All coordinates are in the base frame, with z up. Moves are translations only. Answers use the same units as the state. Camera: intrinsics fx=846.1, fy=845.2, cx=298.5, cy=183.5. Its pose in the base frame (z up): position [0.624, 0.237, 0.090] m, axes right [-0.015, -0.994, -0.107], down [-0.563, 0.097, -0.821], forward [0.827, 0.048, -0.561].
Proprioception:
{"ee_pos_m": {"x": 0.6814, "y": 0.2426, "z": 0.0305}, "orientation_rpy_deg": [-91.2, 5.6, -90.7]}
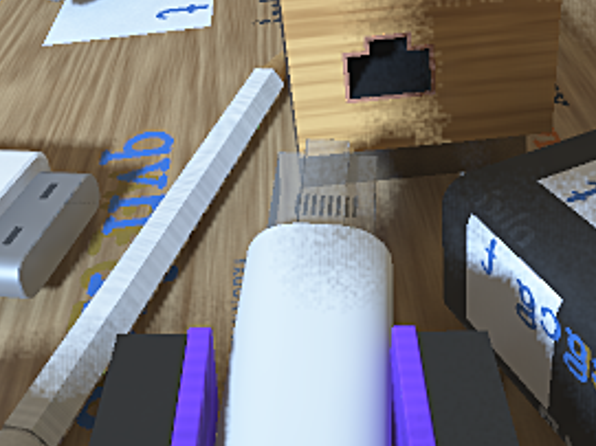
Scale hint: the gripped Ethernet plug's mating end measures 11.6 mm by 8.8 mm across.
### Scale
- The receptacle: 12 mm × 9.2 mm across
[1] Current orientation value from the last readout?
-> [-91.2, 5.6, -90.7]

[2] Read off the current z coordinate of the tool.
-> 0.0305 m
